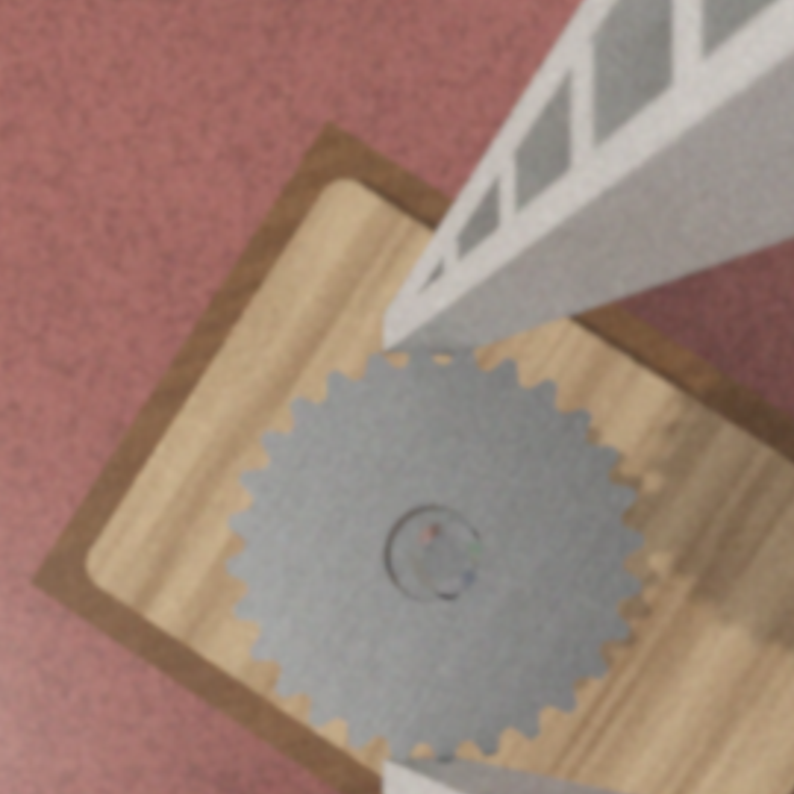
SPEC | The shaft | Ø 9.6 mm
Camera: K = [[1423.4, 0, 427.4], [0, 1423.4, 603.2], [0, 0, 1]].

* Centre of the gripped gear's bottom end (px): (437, 556)
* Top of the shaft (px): (445, 557)
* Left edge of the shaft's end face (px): (422, 557)
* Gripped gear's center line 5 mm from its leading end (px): (434, 555)
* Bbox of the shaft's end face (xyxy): [422, 534, 469, 581]
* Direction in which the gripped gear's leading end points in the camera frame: [0.07, 0.00, 1.00]
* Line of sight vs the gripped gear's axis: 4°

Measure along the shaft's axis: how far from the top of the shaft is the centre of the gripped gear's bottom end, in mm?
Unclear when looking along the axis: about 6 to 26 mm. A look from the side would help.
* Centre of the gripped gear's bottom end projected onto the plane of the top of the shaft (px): (444, 560)

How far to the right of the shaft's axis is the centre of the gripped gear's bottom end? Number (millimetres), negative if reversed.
-0.1

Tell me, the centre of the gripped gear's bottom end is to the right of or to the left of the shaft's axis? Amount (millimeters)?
0.1 mm left
